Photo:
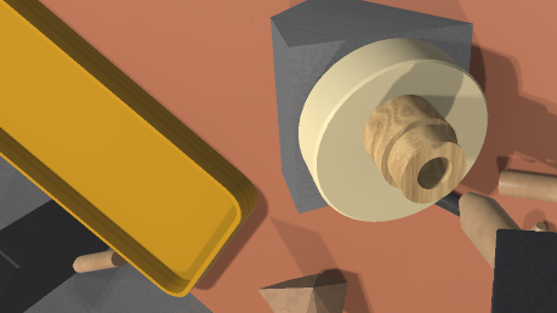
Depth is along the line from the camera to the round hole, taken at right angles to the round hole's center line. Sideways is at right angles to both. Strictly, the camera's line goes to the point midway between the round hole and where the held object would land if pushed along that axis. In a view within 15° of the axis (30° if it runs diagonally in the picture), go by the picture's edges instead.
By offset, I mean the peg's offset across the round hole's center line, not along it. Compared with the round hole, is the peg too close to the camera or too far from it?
Too close
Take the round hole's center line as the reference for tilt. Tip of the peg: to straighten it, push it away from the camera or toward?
Away
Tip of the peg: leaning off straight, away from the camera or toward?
Toward
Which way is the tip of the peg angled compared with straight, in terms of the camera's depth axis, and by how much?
Toward the camera, 4°
